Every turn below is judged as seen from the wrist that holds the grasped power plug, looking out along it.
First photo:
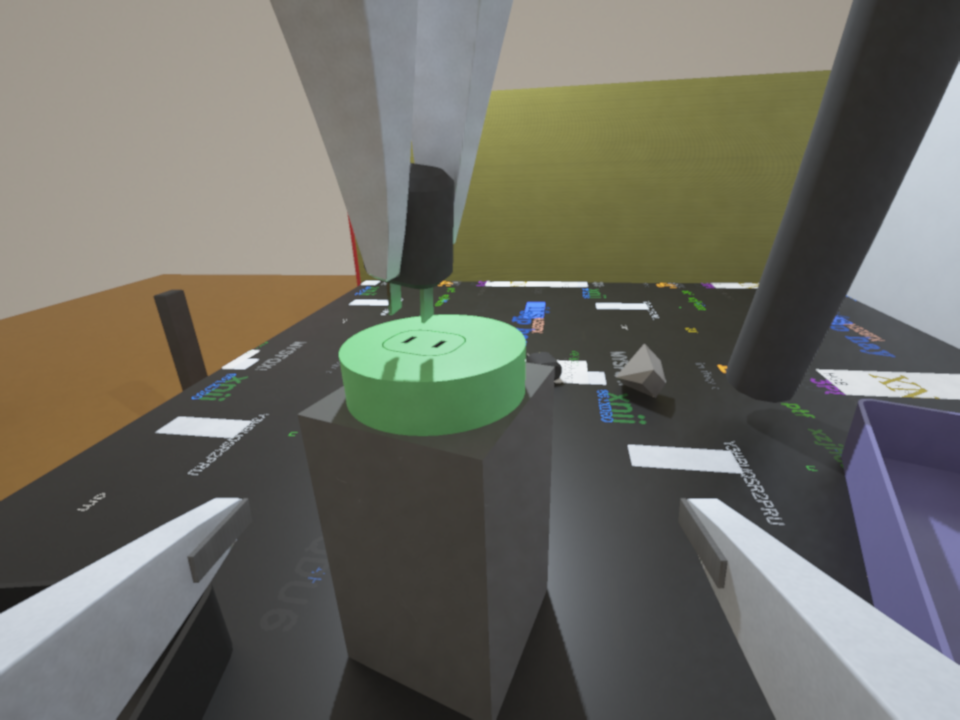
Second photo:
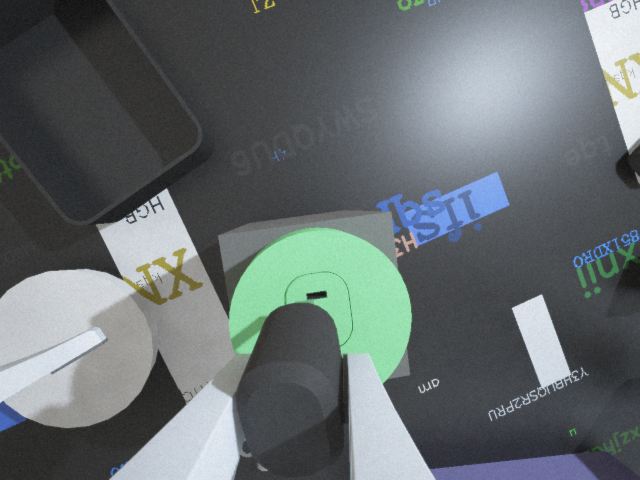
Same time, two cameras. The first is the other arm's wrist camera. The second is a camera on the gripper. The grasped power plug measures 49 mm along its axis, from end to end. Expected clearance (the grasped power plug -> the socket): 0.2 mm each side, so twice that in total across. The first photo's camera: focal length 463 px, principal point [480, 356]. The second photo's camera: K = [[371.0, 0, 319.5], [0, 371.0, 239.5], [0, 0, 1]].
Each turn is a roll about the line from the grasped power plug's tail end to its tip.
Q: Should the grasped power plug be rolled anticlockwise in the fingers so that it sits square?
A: No
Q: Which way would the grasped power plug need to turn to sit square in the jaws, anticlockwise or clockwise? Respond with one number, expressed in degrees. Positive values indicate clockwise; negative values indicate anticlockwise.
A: 8
